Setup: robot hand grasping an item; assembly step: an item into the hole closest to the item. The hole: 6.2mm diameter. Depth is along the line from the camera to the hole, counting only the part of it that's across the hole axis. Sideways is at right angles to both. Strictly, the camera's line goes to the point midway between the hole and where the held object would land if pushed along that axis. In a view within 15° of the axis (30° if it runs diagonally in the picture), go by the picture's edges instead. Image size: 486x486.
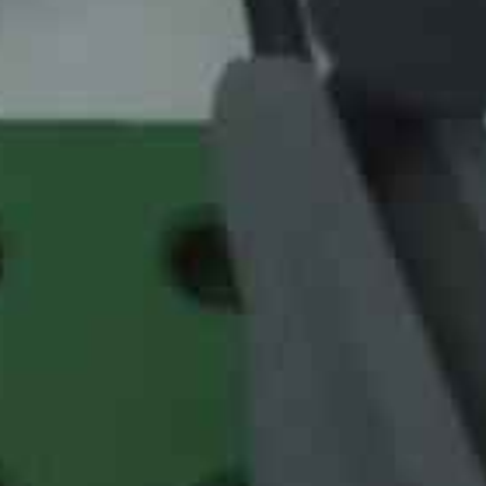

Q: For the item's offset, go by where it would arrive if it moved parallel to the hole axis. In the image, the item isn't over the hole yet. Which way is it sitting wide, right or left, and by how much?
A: Right, 2 mm
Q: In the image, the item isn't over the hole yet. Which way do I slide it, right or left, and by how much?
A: Left, 2 mm
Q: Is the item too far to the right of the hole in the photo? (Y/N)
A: Y
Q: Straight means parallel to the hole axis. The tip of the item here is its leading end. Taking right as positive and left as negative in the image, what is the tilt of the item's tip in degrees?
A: -4°
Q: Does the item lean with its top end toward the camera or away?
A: away
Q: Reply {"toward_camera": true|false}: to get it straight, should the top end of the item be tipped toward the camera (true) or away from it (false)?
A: {"toward_camera": true}
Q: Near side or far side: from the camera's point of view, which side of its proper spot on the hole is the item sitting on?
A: Near side
